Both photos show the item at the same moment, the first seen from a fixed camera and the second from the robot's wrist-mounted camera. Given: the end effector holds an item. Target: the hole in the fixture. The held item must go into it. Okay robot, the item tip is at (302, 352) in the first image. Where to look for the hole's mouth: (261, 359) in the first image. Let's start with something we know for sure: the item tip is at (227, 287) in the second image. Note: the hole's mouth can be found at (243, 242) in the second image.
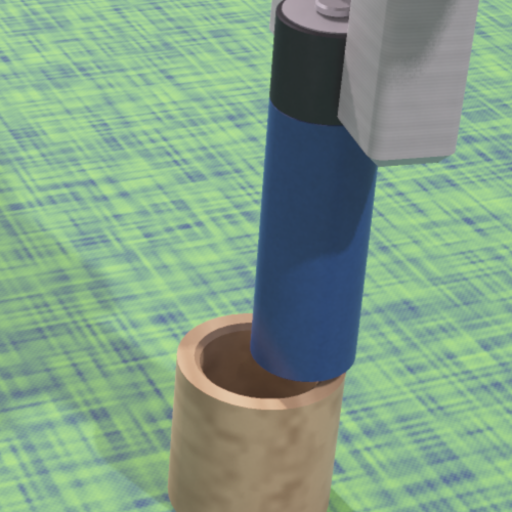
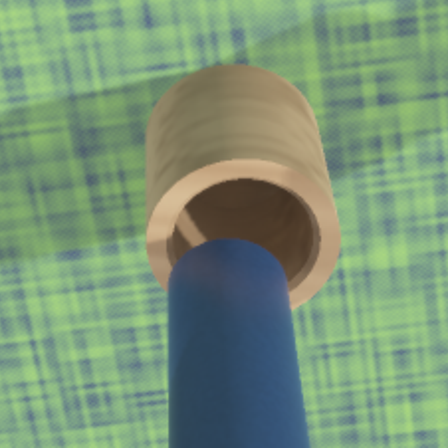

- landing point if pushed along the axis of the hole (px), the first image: (301, 363)
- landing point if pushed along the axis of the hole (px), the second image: (226, 278)
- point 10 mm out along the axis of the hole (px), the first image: (267, 297)
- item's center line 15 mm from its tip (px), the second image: (233, 370)
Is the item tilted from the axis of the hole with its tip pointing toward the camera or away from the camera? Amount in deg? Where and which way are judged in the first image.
1° away
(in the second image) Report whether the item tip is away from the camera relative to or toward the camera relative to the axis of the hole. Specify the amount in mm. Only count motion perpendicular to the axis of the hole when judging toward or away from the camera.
4.9 mm away
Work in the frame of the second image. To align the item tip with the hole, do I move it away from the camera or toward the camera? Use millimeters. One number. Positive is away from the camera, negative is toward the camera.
-4.9
